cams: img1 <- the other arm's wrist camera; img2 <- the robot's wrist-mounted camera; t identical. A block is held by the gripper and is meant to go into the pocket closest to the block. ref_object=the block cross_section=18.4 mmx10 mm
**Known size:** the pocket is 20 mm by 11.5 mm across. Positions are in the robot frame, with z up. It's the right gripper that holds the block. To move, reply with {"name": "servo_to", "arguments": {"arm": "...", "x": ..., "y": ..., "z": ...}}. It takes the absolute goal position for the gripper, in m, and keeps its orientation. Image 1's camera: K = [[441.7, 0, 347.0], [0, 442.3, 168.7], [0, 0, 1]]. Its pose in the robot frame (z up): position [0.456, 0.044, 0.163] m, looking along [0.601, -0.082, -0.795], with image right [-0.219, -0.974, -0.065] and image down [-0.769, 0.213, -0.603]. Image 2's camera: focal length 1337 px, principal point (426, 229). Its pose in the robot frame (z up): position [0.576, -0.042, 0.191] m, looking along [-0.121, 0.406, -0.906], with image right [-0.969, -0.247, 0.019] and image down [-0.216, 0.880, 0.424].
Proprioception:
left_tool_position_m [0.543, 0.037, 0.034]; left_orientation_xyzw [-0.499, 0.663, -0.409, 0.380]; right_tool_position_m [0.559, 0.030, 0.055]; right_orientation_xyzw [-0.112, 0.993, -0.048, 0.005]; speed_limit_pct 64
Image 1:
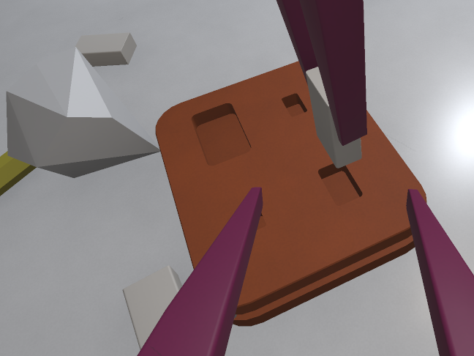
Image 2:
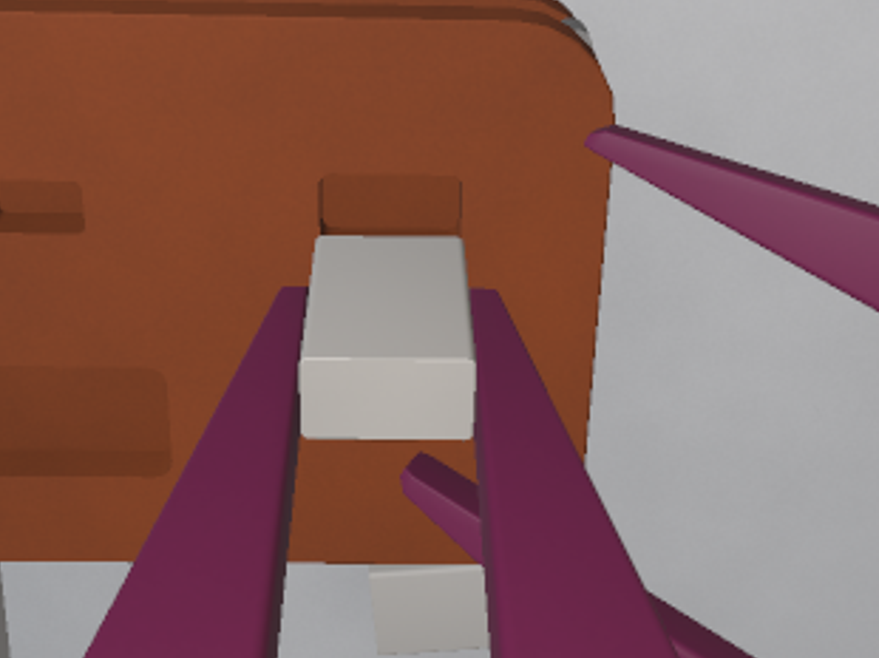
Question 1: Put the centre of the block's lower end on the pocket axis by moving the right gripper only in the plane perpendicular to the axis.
{"name": "servo_to", "arguments": {"arm": "right", "x": 0.559, "y": 0.031, "z": 0.055}}
